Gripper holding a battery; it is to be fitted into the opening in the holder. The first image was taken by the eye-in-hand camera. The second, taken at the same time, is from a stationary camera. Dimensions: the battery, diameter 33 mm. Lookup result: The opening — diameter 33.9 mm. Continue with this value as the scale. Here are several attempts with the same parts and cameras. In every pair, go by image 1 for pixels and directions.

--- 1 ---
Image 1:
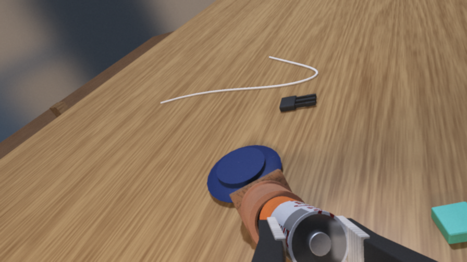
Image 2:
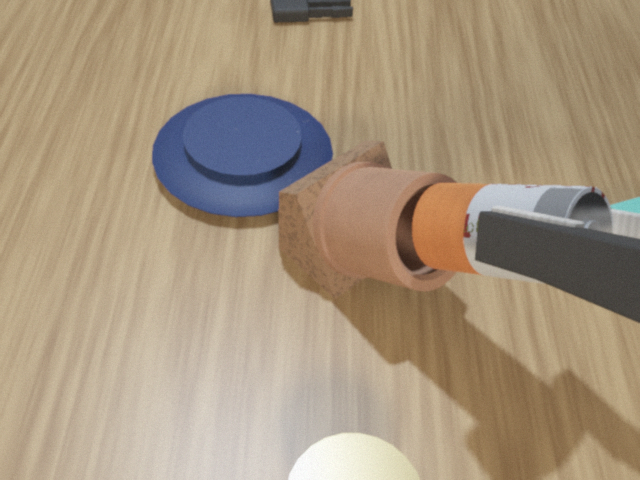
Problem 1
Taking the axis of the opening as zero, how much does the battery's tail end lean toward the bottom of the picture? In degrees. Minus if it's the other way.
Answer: -3
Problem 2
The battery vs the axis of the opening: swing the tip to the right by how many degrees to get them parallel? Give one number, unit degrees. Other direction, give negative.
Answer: 5
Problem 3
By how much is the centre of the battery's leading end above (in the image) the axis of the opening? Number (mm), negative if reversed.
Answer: 3.2
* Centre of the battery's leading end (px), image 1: [281, 219]
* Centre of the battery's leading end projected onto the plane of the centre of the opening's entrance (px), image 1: [280, 217]

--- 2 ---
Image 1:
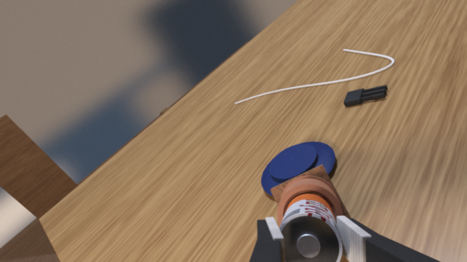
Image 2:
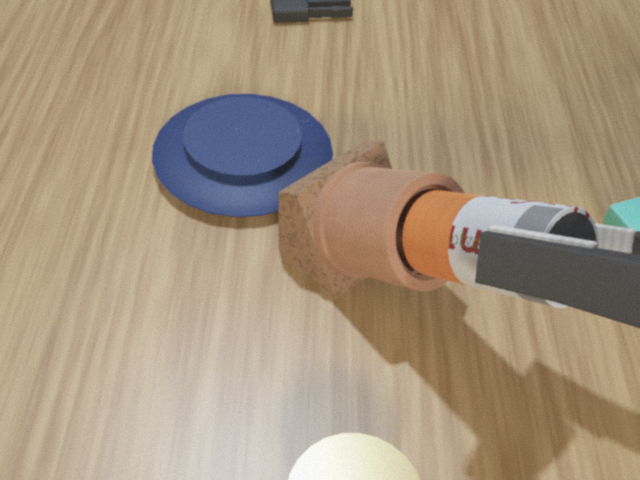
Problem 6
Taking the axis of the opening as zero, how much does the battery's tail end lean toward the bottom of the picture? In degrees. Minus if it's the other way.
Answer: 0
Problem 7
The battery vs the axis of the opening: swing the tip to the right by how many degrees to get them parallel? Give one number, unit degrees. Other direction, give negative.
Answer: 0
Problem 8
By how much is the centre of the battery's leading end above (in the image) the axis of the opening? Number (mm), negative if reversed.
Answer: 0.1
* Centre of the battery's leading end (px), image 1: [309, 216]
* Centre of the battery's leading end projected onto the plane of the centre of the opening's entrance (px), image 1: [309, 216]

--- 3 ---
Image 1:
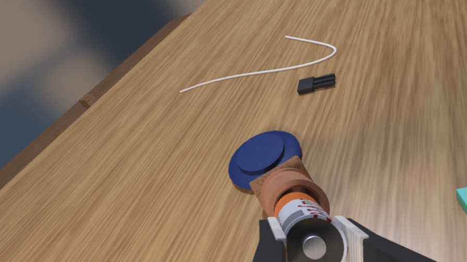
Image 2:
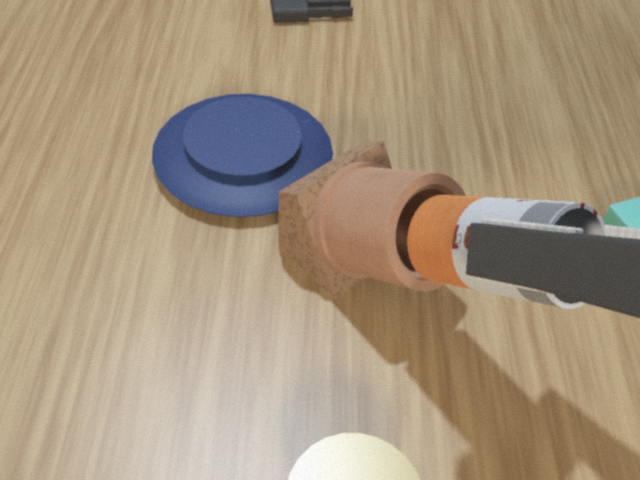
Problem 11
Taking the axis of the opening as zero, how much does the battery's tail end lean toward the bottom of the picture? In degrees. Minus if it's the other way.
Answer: -3
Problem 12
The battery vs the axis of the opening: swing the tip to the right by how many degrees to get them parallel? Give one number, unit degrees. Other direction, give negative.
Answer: -4
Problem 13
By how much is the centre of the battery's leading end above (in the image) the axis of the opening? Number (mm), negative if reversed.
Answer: -1.3
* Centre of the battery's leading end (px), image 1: [297, 214]
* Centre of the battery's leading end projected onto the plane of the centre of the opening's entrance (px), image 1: [295, 211]

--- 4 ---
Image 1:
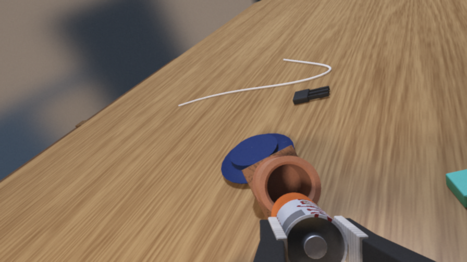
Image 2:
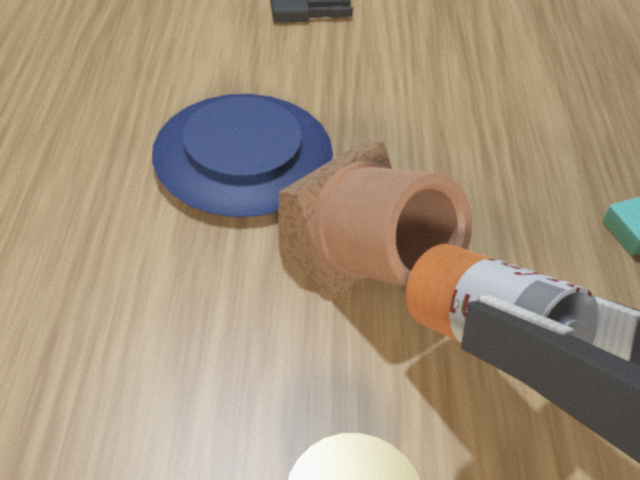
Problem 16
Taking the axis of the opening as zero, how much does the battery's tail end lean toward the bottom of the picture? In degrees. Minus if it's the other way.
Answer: 5
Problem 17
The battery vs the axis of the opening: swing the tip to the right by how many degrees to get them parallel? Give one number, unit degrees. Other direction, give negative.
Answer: -2
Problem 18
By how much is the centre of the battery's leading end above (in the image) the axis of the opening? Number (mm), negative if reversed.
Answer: -20.1
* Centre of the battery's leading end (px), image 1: [294, 215]
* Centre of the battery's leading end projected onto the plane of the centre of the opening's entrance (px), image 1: [292, 214]

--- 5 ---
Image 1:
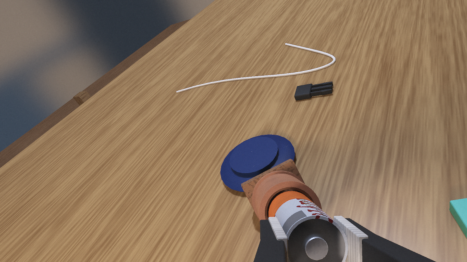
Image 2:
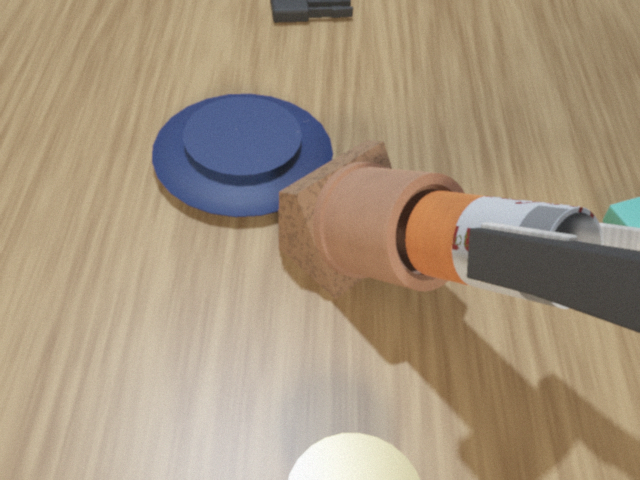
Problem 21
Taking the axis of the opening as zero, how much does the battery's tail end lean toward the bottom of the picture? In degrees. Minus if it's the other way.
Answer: 0
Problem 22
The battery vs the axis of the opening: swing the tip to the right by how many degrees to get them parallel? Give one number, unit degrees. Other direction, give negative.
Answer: 0
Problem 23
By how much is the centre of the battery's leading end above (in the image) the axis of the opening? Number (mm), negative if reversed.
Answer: 0.0
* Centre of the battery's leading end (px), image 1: [291, 213]
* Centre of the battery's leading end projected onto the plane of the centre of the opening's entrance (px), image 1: [290, 212]

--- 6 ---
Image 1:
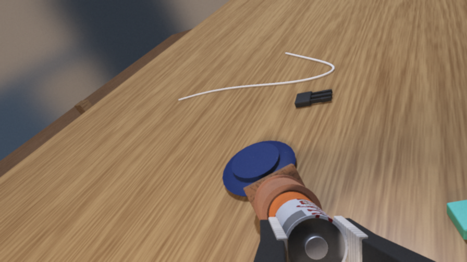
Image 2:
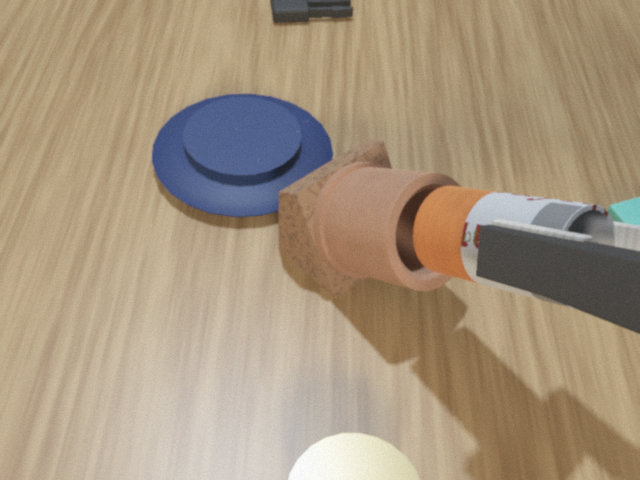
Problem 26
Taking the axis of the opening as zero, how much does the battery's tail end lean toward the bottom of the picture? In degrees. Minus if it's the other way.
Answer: 1
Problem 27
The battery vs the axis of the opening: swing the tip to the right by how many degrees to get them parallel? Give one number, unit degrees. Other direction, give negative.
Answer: 0
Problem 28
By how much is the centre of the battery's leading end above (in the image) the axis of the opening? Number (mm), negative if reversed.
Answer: 2.5
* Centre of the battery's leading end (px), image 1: [291, 214]
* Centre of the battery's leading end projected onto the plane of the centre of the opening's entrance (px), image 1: [289, 211]
